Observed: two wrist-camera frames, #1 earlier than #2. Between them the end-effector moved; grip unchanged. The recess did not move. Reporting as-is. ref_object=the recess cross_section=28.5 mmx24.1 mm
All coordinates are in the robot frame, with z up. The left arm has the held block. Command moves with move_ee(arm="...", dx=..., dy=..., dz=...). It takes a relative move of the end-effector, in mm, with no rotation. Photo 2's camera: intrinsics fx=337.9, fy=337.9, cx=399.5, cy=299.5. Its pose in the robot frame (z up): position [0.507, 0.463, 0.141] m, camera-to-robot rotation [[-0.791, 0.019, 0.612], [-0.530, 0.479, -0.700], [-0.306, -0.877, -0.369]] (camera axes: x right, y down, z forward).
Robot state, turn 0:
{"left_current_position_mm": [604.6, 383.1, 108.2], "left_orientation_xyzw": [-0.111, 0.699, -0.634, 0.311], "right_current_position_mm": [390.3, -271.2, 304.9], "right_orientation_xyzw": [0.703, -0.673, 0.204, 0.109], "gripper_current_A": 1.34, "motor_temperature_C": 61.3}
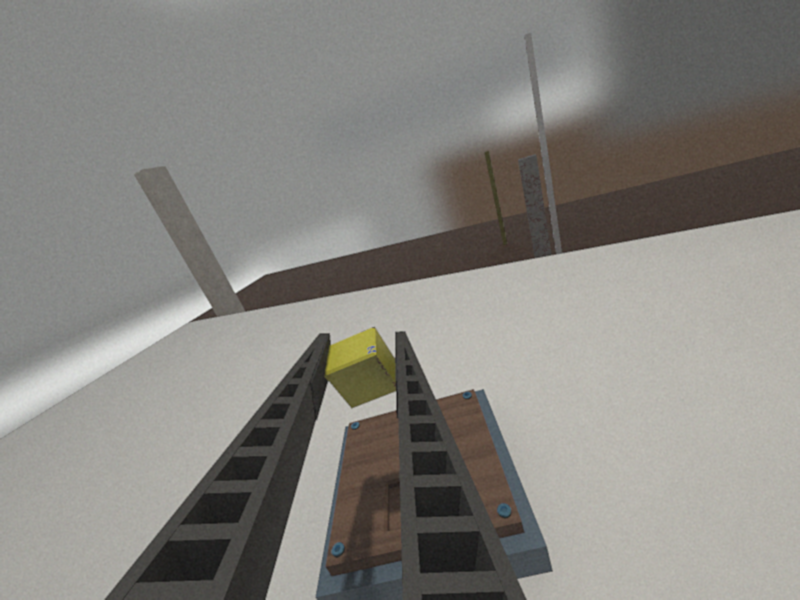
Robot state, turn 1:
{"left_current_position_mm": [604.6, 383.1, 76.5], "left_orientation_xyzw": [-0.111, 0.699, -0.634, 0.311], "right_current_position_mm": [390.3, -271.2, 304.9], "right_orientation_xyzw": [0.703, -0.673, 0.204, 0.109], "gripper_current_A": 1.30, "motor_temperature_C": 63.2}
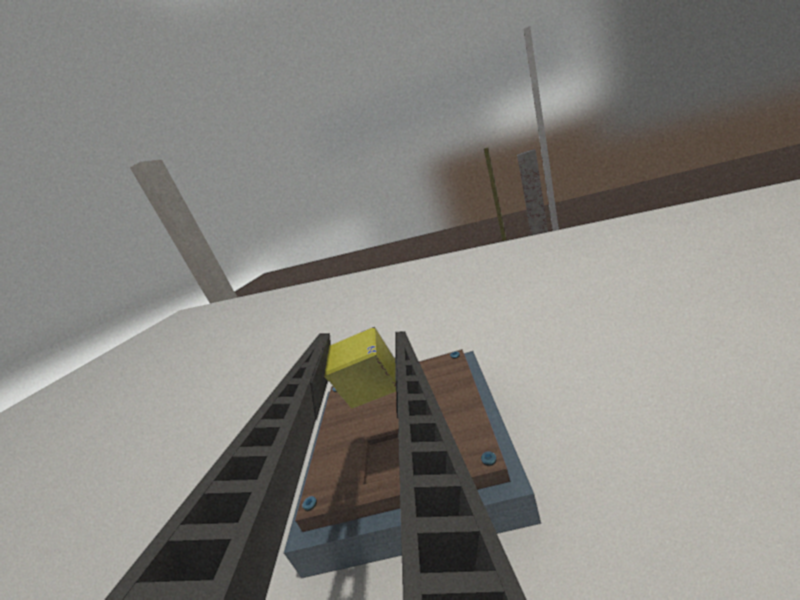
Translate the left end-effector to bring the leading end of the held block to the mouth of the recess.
move_ee(arm="left", dx=3.1, dy=2.7, dz=-36.5)

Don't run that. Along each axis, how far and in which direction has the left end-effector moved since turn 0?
[0.0, 0.0, -31.7]
